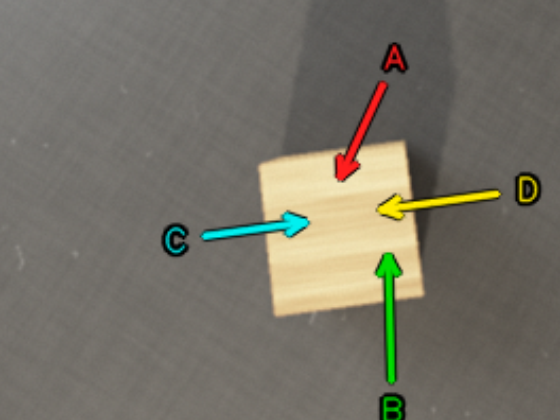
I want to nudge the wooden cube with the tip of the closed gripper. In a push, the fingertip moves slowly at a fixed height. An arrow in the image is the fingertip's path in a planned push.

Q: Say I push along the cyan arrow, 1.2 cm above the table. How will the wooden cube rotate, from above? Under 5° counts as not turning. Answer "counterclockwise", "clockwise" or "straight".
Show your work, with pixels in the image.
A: The push goes from (205, 235) to (304, 222).
In the image, it goes mostly right.
The center of mass is at (345, 220). Projected to the push's height, it's at (347, 216).
The push's line passes through the center of mass.
Pushing right, through the center of mass, slides it with almost no turn.
Answer: straight
